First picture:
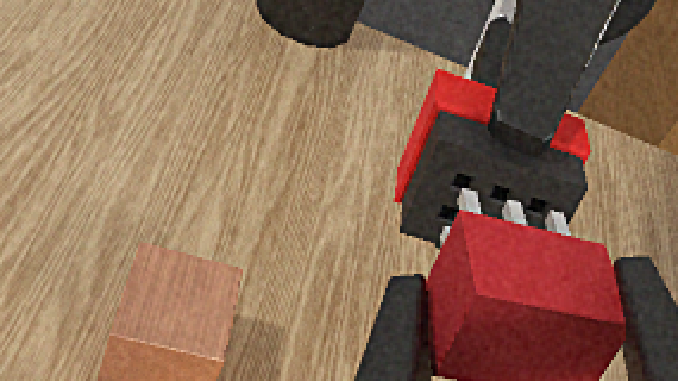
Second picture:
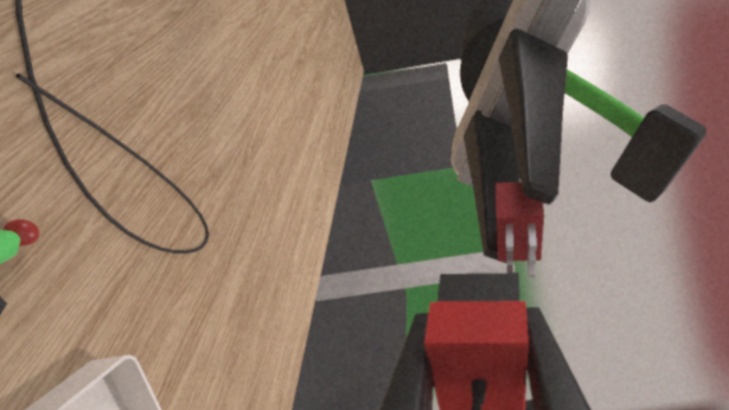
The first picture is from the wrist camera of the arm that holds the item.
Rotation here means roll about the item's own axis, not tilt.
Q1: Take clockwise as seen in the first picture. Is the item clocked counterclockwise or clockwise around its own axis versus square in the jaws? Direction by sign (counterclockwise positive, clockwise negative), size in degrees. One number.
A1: -27
